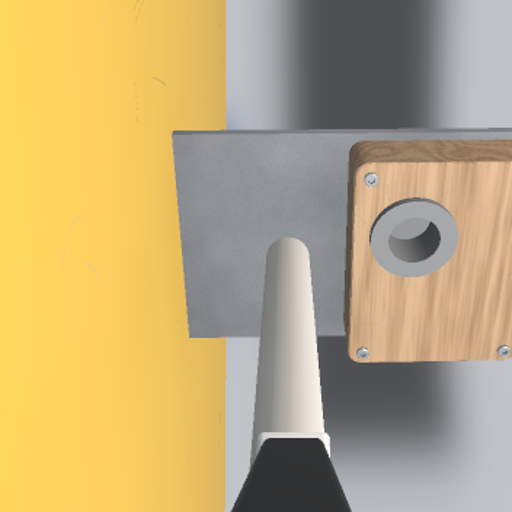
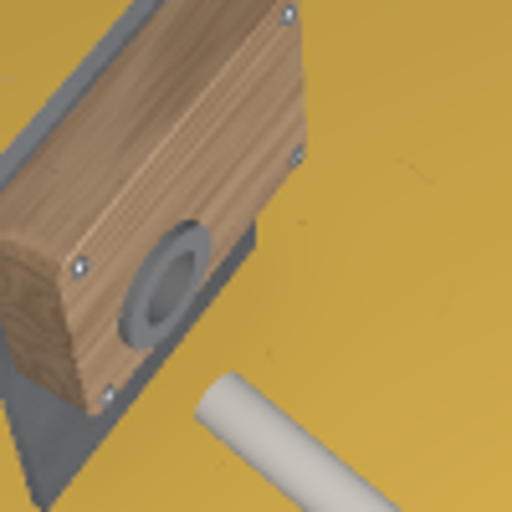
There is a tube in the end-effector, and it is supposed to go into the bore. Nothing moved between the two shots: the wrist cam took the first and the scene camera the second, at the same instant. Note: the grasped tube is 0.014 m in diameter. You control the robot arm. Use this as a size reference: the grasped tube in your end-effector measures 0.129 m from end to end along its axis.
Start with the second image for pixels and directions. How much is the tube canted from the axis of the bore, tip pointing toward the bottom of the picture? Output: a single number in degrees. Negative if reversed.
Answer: -9

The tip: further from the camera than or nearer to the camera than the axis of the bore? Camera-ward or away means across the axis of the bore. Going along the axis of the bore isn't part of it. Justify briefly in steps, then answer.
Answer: The second image: tip at [217, 396], bore at [171, 288]
The first image: tip at [287, 257], bore at [414, 240]
Let g be the gap along the axis, d the offset away from the second image's camera, and s the offset downward in the second image
s ≈ 15.3 mm
In the second image it looks 21.0 mm out along the axis: 0.94 g + 0.35 d - 0.01 s = 21.0
In the first image it looks -40.8 mm across the axis (right is positive): -1.0 d - 0.03 s = -40.8
Solving: g = 7.5 mm, d = 40.3 mm
=> further

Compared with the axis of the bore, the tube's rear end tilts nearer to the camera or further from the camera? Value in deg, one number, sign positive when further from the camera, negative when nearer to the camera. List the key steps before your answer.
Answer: If it were straight, the tube would be seen about 72° from end-on
It's seen about 69° from end-on
Its rear end leans 72 - 69 = 3° nearer to the camera, so its tip points further from the camera
=> -3
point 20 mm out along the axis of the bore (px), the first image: [426, 273]
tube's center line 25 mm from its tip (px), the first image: [287, 290]
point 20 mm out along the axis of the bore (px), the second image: [249, 333]
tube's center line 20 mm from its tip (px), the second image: [281, 450]
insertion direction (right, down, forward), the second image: [-0.84, -0.47, 0.28]
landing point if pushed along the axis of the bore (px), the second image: [189, 380]
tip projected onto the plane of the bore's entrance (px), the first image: [287, 245]
